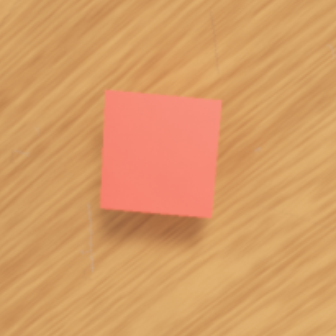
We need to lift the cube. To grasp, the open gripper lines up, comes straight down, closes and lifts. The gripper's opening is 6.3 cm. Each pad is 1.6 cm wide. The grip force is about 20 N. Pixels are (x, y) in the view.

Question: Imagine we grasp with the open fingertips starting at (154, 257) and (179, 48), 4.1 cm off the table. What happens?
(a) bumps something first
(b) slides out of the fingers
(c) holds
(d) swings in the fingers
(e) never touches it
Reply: e
